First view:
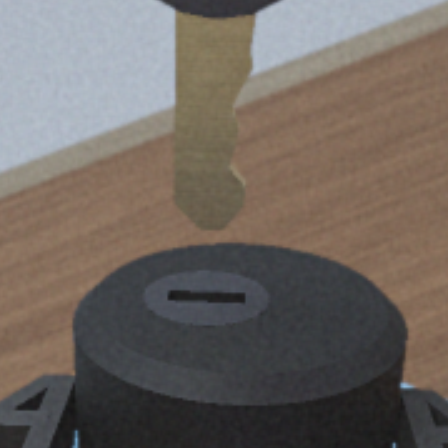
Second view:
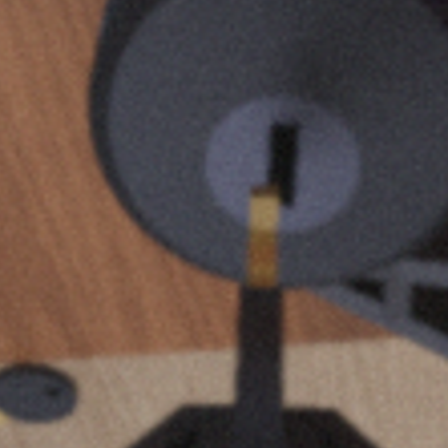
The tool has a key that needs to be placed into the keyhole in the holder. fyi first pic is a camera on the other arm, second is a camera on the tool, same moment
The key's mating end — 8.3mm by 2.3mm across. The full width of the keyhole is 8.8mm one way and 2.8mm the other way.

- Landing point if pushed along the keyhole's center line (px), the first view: (210, 291)
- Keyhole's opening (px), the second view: (282, 165)
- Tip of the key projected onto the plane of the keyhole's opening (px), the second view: (265, 161)
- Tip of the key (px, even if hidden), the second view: (264, 203)
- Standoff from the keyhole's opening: 8 mm
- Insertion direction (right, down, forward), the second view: [0.02, -0.57, 0.82]
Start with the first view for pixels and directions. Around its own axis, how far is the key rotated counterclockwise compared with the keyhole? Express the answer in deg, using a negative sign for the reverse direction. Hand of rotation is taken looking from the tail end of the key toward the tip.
1
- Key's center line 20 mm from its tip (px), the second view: (260, 328)
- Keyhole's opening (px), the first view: (206, 297)
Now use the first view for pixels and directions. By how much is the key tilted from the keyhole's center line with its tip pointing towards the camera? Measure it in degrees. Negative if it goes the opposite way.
0
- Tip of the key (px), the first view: (211, 226)
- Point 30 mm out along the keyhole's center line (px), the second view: (280, 347)
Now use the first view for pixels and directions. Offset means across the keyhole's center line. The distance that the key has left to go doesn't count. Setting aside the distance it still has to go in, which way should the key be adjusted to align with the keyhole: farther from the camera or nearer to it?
Nearer
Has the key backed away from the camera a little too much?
Yes
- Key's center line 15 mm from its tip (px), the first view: (214, 93)
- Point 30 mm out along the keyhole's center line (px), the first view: (212, 28)
